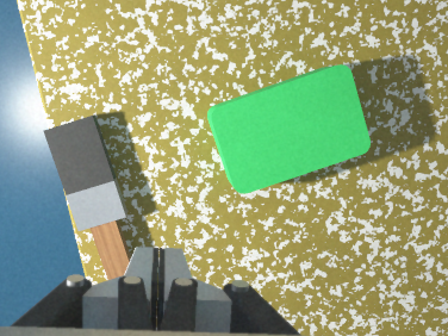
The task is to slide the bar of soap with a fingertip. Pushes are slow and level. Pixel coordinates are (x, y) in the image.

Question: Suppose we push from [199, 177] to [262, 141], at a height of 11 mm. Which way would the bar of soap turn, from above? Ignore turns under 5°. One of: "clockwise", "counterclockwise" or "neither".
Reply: neither
